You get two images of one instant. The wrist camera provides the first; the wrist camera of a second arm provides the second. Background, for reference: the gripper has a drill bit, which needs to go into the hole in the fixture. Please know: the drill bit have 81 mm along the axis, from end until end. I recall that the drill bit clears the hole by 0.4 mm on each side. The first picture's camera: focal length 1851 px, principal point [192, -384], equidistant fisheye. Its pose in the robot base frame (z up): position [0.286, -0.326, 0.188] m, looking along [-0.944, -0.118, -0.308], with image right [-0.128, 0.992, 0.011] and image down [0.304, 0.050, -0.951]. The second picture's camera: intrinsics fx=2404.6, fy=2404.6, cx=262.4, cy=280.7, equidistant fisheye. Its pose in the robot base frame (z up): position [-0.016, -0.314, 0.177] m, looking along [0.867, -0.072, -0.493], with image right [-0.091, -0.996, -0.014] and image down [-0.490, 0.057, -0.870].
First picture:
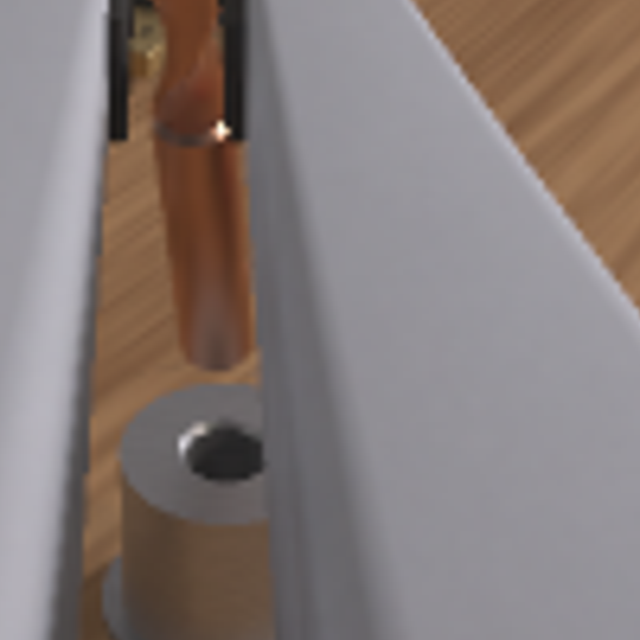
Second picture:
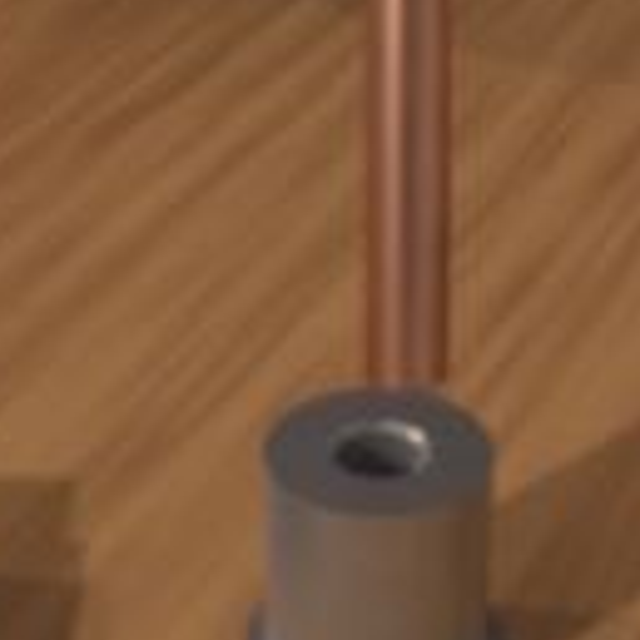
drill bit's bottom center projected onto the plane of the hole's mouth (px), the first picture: [215, 416]
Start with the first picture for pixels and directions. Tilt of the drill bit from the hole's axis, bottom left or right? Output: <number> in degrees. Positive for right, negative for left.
4
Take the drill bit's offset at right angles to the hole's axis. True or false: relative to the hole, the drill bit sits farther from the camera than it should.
True
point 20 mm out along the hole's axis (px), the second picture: [381, 246]
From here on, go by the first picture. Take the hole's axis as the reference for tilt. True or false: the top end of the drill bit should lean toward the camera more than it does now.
False
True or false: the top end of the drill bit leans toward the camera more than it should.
True
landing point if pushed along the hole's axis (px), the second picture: [404, 479]
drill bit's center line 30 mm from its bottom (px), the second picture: [408, 23]
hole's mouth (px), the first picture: [225, 451]
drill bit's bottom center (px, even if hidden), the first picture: [217, 344]
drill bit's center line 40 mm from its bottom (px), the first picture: [189, 80]
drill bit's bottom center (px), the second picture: [406, 385]
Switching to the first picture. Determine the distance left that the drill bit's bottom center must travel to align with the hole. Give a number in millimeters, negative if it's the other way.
-1.1
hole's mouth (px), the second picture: [378, 449]
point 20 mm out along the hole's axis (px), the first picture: [230, 292]
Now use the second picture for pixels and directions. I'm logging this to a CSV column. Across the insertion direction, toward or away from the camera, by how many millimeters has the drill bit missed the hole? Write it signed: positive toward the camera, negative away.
4.6
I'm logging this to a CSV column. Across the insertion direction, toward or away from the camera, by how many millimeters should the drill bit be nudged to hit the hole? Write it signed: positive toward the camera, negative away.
-4.6
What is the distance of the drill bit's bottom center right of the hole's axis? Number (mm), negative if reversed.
2.3
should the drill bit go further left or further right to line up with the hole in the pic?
further left
